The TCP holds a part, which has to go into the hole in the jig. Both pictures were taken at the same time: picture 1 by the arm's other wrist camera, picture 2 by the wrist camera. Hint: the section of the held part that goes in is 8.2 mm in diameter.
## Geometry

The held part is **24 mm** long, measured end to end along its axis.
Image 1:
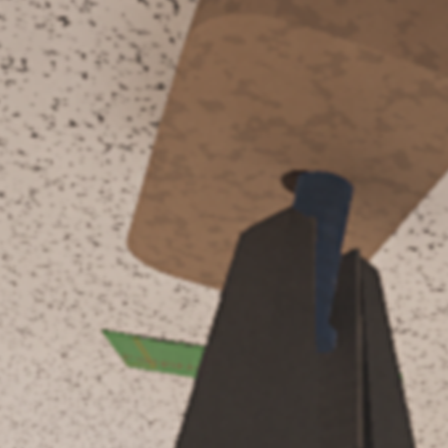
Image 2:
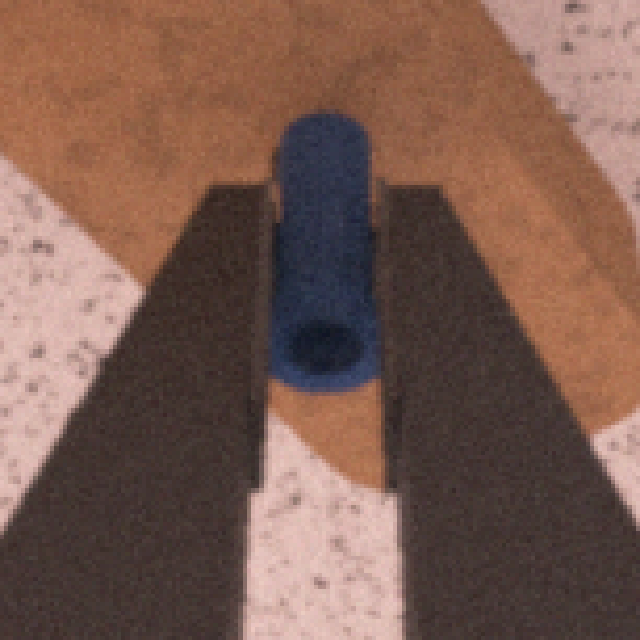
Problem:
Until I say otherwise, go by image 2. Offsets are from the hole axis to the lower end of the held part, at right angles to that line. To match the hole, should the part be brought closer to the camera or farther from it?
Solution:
Farther
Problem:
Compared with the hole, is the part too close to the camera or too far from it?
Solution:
Too close
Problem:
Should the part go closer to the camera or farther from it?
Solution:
Farther
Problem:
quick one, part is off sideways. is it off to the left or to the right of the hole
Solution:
to the right
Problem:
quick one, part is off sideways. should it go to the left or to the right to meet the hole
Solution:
to the left
